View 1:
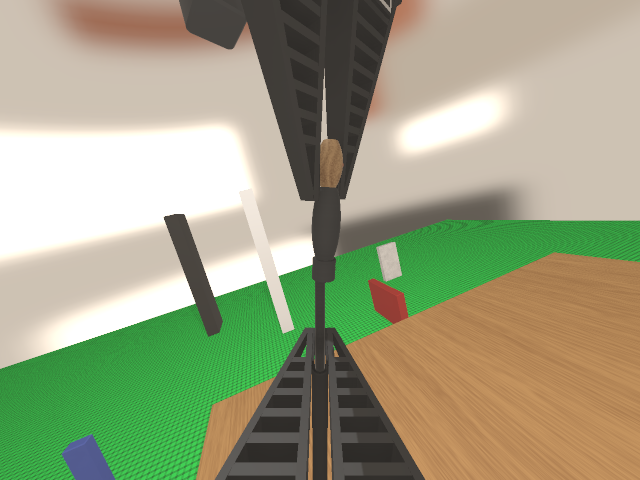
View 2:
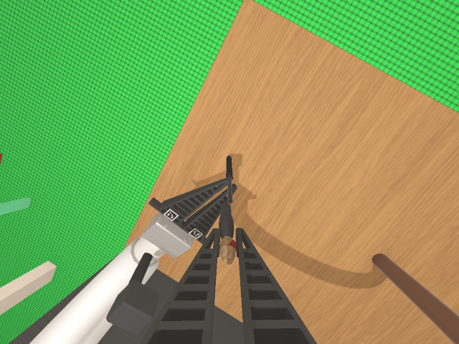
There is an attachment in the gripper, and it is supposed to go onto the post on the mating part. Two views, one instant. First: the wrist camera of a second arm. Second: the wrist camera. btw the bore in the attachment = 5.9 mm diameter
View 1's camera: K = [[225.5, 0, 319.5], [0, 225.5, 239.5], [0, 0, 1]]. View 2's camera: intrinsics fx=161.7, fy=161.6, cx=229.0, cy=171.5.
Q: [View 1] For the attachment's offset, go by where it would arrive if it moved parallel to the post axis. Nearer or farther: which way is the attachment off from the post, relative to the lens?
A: Nearer

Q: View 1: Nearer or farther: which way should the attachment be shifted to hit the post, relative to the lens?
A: Farther

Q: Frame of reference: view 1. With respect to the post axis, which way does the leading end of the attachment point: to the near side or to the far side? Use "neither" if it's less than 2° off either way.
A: neither

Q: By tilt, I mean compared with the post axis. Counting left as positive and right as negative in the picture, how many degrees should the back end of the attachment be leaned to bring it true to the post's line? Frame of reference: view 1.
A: 3°

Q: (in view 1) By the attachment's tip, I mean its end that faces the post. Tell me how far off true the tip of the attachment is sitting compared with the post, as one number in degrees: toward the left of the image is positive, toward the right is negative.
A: 3°
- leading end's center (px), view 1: (323, 278)
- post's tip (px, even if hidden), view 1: (320, 273)
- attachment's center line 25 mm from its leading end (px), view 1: (325, 227)
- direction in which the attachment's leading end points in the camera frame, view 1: [-0.05, 0.98, 0.20]
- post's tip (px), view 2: (230, 201)
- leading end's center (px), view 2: (225, 207)
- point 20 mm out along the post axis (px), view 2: (230, 212)
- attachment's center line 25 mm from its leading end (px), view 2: (226, 223)
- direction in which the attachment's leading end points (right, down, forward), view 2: [-0.05, -0.38, 0.92]
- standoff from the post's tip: 0.4 mm
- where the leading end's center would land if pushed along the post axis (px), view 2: (225, 206)
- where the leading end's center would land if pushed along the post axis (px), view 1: (323, 279)
